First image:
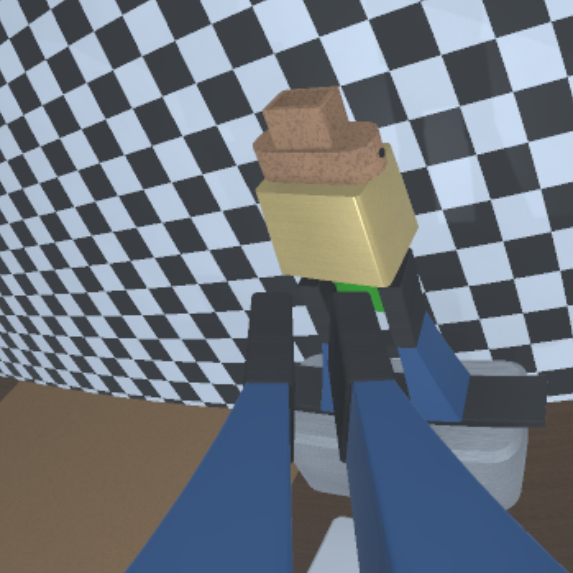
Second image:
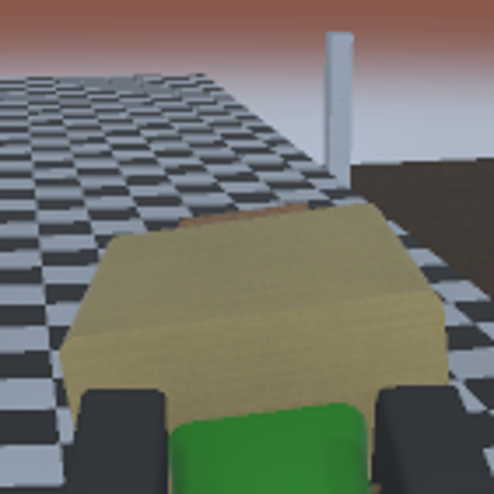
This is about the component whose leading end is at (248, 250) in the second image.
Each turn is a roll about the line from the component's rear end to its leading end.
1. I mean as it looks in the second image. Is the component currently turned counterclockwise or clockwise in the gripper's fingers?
Counterclockwise
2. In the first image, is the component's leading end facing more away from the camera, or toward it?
Toward
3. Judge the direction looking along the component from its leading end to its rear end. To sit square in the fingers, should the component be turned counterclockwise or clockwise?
Counterclockwise
